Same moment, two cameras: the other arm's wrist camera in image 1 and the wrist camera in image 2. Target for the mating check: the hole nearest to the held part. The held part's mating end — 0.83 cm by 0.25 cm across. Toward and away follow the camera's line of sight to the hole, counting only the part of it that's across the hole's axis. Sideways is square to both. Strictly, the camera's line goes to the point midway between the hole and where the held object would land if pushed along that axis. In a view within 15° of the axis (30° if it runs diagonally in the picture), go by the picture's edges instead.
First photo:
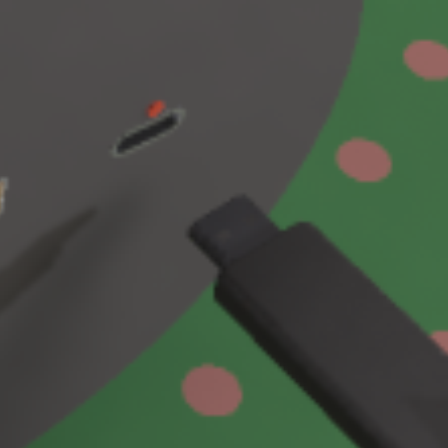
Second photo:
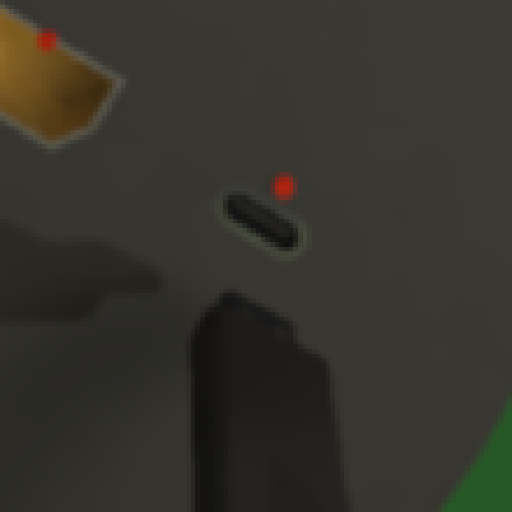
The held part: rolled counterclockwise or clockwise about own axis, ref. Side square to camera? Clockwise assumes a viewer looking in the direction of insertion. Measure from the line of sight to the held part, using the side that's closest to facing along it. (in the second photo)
clockwise

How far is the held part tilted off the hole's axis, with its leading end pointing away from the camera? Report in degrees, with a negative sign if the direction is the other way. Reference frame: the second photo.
1

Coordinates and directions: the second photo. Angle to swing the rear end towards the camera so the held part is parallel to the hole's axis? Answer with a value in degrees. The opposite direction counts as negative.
-1

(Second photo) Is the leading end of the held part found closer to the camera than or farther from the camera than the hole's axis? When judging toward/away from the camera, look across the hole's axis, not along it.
farther

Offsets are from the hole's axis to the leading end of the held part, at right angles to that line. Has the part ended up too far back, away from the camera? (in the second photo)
Yes
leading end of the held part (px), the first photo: (215, 214)
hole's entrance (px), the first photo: (148, 132)
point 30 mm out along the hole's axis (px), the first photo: (328, 333)
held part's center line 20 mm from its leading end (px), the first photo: (345, 342)
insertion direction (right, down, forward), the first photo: [-0.52, -0.67, 0.53]
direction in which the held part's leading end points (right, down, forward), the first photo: [-0.55, -0.63, 0.55]
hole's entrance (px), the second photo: (261, 221)
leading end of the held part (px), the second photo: (256, 316)
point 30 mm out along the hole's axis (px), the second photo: (259, 388)
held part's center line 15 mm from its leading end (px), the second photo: (263, 402)
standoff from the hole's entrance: 10.7 mm
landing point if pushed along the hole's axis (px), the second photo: (256, 260)
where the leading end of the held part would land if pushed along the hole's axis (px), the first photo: (155, 146)

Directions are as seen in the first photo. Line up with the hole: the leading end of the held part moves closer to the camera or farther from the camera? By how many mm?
3.9 mm closer

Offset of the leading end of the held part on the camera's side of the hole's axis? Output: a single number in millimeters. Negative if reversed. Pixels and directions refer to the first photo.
-3.9
